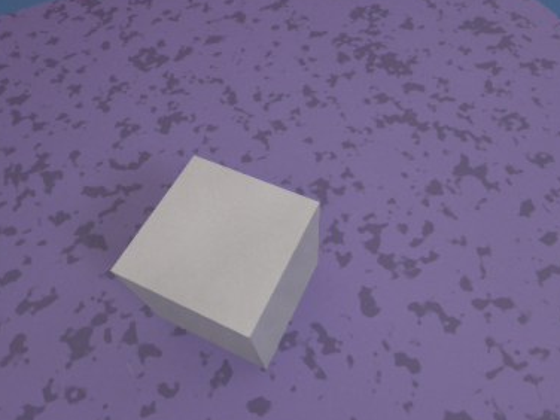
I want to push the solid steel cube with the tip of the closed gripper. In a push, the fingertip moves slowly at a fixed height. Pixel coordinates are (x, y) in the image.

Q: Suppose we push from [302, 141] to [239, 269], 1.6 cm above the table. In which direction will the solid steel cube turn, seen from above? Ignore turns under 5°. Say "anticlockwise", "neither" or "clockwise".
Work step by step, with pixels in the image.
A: In the image, it goes mostly down.
The center of mass is at [231, 265]. Projected to the push's height, it's at [235, 275].
The push's line passes through the center of mass.
Pushing down, through the center of mass, slides it with almost no turn.
Answer: neither
